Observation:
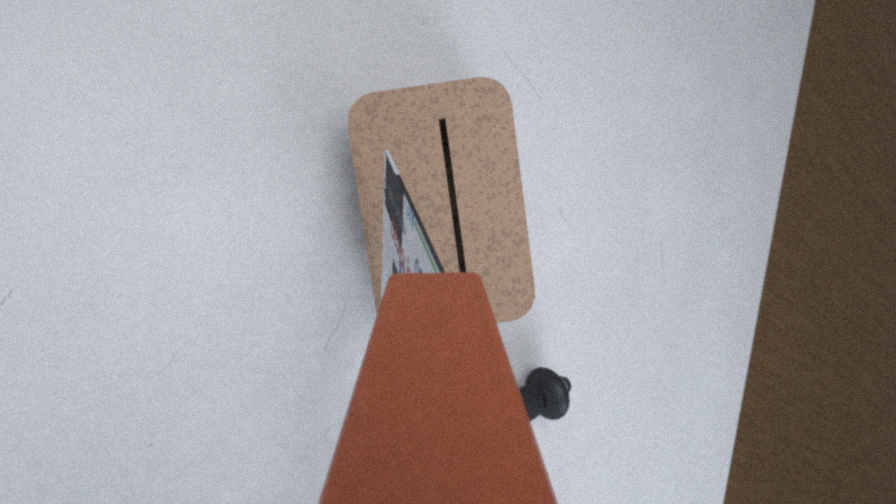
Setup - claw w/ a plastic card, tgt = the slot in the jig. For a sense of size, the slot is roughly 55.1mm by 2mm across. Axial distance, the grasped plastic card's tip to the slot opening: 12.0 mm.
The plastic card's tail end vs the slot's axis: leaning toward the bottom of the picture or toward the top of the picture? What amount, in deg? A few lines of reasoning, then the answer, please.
Leading end at (383, 248)
10 mm back along its center line: (388, 265)
If it were straight, that would be at (379, 252)
The difference has a component of 13.7 px toward the bottom of the picture
At about 3.96 px/mm, that's 13.7 / 3.96 = 3.5 mm
Its tail end leans asin(3.5 / 10) = 20° that way, so its leading end points toward the top of the picture
Final answer: Down, 20 degrees
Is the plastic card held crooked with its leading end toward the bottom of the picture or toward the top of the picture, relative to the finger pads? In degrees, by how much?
Up, 1 degree
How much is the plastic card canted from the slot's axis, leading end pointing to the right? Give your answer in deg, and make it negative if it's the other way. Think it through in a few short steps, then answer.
Leading end at (383, 248)
10 mm back along its center line: (388, 265)
If it were straight, that would be at (379, 252)
The difference has a component of 8.9 px to the right
At about 3.99 px/mm, that's 8.9 / 3.99 = 2.2 mm
Its tail end leans asin(2.2 / 10) = 13° that way, so its leading end points to the left
Final answer: -13
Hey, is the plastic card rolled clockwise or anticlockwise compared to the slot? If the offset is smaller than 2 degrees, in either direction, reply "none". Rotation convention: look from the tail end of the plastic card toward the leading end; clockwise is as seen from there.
Clockwise
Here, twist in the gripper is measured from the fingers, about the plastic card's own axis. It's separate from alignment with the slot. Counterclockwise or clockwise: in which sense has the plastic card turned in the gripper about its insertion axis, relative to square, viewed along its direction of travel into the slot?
Clockwise
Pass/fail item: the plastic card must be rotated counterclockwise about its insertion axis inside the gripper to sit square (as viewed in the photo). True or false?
True
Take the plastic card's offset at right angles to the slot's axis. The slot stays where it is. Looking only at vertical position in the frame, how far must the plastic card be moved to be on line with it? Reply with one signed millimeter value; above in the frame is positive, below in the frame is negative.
+8.2 mm
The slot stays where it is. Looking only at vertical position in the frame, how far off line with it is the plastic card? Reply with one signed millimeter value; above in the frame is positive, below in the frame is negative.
-8.2 mm
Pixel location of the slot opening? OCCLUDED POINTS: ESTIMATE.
(455, 215)
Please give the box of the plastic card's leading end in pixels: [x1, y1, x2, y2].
[380, 155, 388, 329]
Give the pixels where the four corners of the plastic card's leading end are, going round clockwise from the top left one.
(384, 155), (388, 155), (383, 329), (380, 329)
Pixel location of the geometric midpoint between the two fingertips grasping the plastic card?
(436, 441)
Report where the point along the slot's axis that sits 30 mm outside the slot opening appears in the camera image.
(456, 220)
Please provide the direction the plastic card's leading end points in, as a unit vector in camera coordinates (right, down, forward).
[-0.22, -0.44, 0.87]
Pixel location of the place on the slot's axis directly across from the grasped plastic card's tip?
(455, 217)
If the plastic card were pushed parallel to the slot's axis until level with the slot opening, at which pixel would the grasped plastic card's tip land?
(388, 244)
